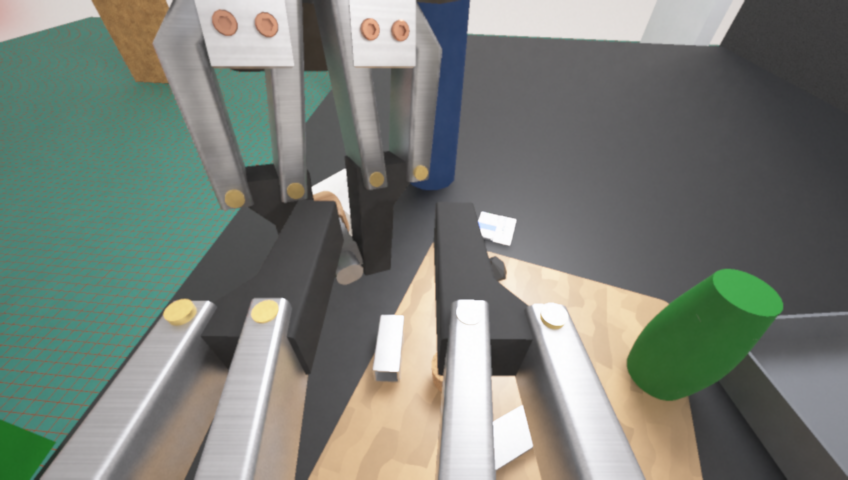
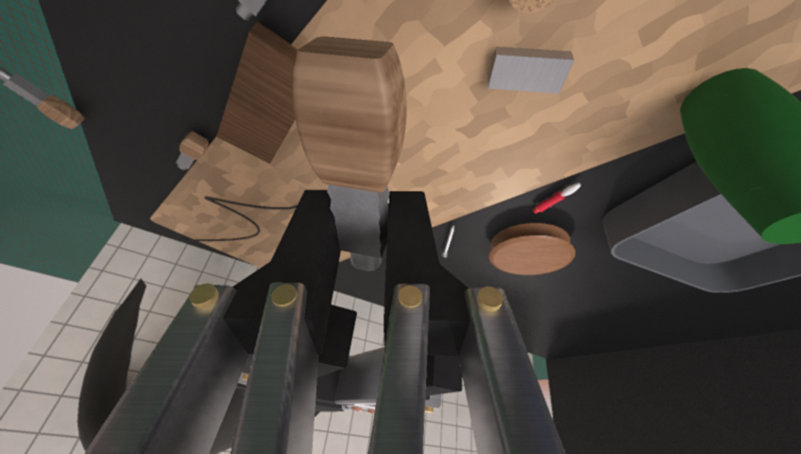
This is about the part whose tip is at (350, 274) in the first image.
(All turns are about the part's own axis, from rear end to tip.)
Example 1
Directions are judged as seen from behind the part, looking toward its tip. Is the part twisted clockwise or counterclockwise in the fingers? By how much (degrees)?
13.1° clockwise

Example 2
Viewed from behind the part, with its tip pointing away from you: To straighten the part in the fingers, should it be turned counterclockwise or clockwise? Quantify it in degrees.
13.1° counterclockwise
